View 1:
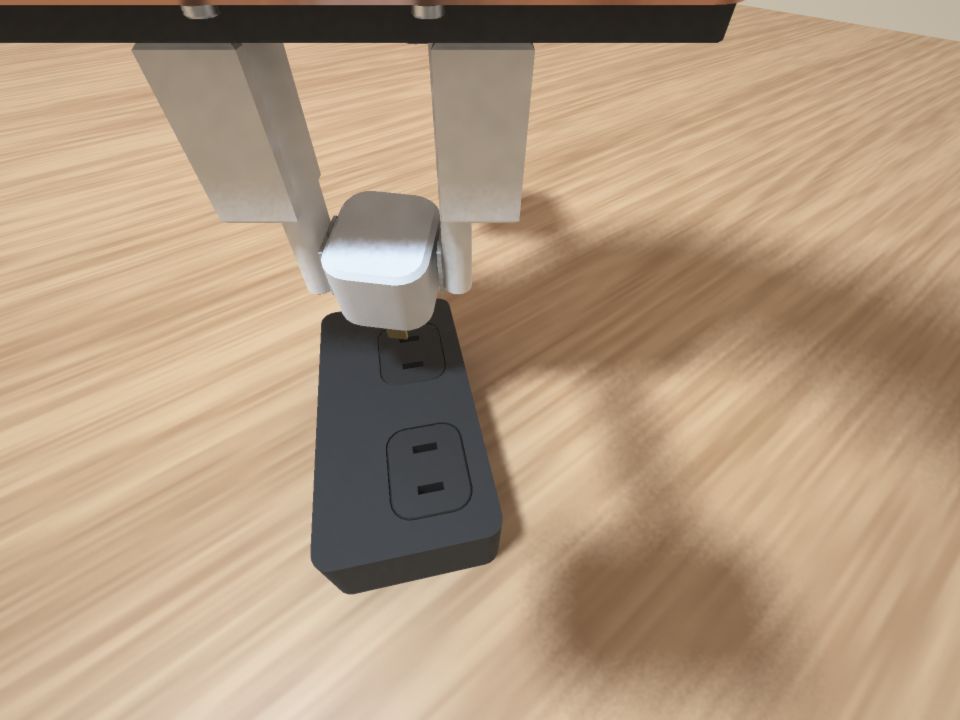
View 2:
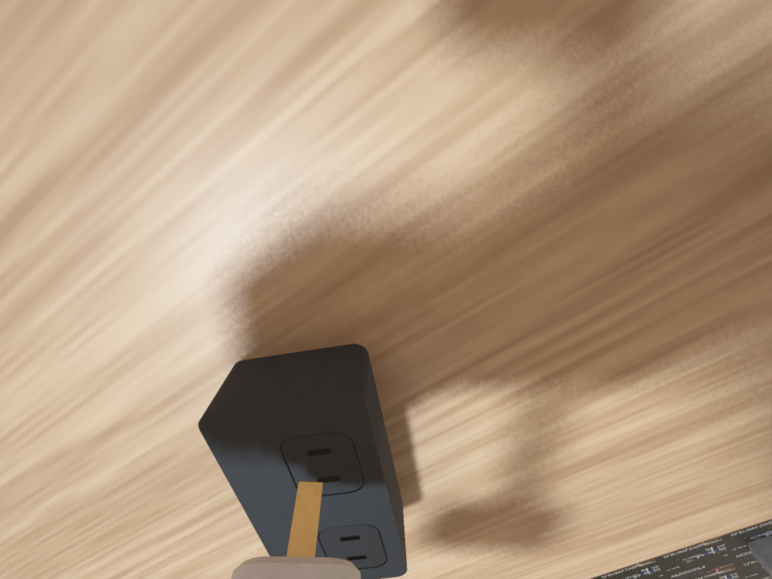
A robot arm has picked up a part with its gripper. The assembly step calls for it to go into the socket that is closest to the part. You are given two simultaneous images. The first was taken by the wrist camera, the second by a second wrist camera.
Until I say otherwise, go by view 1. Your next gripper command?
Swing the part's tail end 11° away from the camera, pivoting on its tip. Twist it 19° counterclockwise, as seen from its tail end. Shift the part 1.0 mm right and 4.3 mm towards the camera. Then guide it straight in.
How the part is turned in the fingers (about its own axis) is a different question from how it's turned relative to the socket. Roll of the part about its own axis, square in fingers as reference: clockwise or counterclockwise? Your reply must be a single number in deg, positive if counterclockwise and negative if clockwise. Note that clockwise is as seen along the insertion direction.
-7
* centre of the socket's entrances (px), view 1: (410, 351)
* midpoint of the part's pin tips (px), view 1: (402, 321)
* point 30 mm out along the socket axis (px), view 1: (399, 285)
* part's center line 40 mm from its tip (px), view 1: (382, 232)
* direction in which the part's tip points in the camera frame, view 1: [-0.02, 0.49, 0.87]
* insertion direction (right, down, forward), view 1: [0.00, 0.65, 0.76]
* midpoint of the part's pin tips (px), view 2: (310, 492)
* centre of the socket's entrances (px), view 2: (323, 466)
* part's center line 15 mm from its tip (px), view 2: (301, 559)
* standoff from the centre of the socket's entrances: 11.1 mm
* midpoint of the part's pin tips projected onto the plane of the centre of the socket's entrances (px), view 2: (316, 457)
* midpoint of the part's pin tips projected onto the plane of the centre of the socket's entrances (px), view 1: (406, 343)
